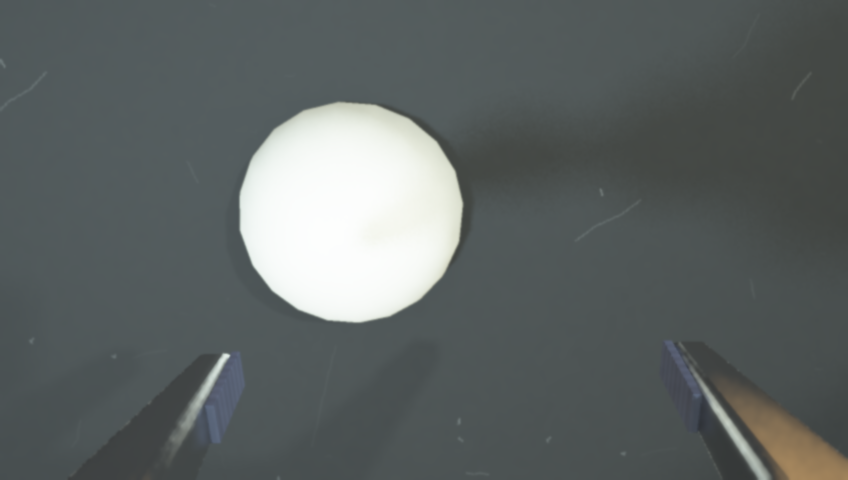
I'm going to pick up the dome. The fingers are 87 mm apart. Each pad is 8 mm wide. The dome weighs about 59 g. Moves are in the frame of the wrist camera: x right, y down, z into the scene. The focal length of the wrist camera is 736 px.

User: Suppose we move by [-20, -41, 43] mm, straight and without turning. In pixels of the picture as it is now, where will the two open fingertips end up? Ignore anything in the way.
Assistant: [206, 186] and [531, 176]

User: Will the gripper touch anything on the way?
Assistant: No.
